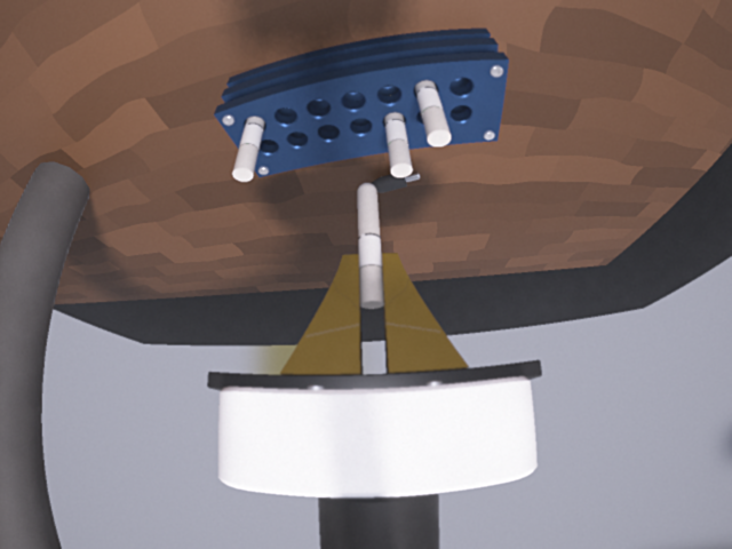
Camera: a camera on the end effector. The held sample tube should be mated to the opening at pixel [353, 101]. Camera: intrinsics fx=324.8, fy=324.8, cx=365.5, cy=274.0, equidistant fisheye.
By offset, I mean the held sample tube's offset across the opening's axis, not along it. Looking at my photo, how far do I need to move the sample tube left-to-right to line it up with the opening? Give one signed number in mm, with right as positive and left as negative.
-4 mm
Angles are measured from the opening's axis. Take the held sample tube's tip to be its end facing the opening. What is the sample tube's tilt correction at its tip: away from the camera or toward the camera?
The tip needs 2° toward the camera.
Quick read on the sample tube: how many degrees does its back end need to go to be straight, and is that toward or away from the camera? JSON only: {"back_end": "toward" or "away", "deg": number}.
{"back_end": "away", "deg": 2}
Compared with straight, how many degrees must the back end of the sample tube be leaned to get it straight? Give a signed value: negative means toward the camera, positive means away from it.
+2°
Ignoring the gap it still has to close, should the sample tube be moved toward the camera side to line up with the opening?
Yes
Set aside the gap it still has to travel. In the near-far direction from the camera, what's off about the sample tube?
It's too far from the camera.
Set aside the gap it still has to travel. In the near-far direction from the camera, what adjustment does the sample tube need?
Move it nearer the camera.
